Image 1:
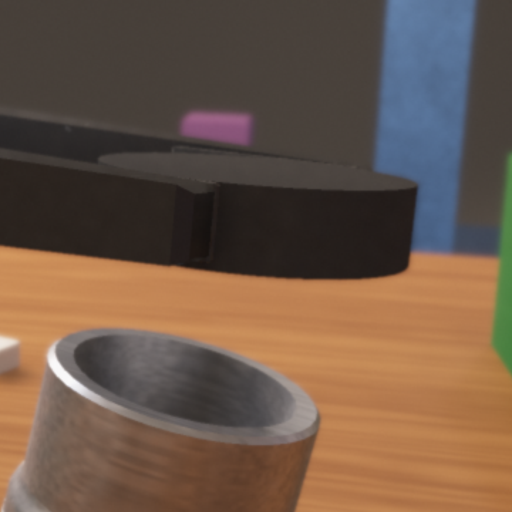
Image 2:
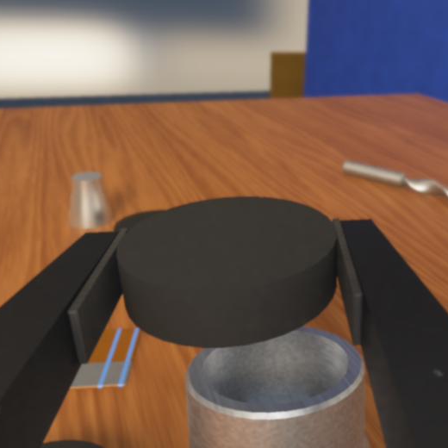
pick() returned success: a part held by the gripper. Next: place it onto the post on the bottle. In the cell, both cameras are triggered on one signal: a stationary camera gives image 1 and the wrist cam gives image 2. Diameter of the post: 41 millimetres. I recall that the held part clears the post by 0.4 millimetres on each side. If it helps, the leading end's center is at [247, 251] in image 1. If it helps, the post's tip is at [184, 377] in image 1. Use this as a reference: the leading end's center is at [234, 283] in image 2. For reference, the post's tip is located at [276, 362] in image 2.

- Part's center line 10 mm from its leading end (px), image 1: [253, 184]
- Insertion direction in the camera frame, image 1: [-0.19, 0.94, 0.28]
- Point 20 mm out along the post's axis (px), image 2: [273, 279]
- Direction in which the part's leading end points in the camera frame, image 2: [0.01, 0.94, 0.35]
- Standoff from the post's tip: 0.0192 m
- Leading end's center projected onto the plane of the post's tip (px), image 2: [237, 363]
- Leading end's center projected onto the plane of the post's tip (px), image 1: [216, 369]
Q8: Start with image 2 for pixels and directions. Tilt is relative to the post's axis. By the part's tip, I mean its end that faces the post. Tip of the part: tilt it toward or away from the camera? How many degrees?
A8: Toward, 10°
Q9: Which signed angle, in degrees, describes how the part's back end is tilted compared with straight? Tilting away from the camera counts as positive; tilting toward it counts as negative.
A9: -10°
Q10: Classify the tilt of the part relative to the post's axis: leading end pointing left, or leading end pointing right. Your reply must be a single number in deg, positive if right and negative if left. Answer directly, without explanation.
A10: 1
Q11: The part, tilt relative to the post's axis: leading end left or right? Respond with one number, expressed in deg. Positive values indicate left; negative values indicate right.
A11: -1
